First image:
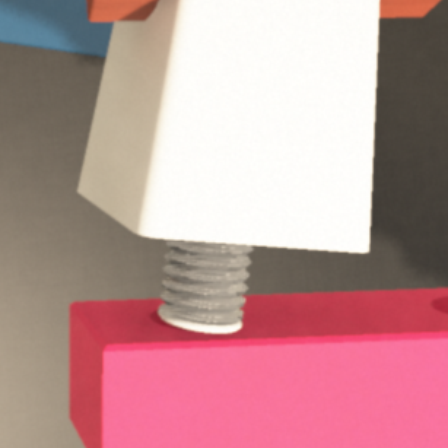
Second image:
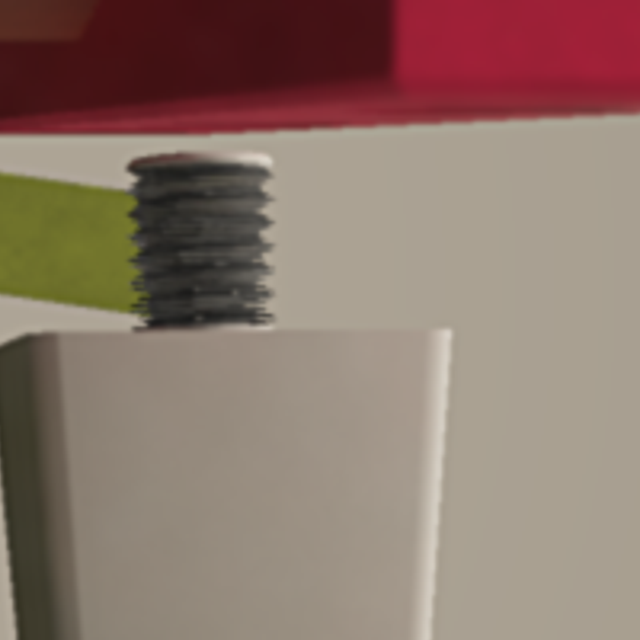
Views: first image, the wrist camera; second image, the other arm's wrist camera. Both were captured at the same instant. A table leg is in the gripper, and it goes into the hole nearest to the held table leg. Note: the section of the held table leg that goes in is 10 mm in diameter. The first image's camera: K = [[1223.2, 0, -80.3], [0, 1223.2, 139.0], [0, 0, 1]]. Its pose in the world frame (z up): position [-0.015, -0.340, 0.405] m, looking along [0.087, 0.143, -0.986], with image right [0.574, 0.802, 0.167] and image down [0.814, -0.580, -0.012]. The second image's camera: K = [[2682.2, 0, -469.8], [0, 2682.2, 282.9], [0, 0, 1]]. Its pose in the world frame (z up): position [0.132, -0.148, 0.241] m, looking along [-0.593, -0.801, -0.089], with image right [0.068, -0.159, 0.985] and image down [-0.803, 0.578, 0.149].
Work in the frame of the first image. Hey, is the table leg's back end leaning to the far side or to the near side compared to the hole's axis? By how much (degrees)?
Far side, 2°

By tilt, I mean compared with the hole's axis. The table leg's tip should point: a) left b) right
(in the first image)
b

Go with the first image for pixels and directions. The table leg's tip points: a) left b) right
a

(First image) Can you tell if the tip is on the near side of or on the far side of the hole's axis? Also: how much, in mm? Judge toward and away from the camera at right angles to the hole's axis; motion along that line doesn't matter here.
Near side, 7 mm

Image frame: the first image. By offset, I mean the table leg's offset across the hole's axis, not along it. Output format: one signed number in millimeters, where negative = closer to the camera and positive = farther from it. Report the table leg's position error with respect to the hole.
-7

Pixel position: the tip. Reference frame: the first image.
(199, 320)

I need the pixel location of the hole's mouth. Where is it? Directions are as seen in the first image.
(195, 318)

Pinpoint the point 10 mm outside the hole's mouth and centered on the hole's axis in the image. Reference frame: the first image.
(197, 238)

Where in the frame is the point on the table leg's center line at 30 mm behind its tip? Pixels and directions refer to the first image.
(233, 67)

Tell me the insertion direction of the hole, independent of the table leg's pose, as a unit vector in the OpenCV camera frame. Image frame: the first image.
[0.02, 0.99, 0.14]

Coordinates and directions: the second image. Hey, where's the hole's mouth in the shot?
(101, 133)

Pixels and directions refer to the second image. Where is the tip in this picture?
(198, 159)

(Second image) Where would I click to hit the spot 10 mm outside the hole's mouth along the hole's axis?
(100, 282)

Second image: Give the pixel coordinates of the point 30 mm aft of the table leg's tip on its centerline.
(208, 605)

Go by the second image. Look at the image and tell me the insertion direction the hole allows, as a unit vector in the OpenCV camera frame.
[0.00, -1.00, -0.04]

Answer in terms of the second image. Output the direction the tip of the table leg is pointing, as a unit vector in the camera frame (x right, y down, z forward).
[0.00, -1.00, 0.07]

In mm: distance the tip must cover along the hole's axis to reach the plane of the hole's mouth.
2 mm

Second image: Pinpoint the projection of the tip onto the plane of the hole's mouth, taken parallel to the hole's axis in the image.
(199, 134)

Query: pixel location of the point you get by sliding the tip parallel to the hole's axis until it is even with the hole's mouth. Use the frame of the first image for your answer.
(199, 335)

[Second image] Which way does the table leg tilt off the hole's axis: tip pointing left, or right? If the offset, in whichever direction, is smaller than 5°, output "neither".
neither

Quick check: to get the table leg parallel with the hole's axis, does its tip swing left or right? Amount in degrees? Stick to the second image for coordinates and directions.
Right, 2°

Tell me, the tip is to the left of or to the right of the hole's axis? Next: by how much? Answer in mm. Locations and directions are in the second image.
Right, 6 mm
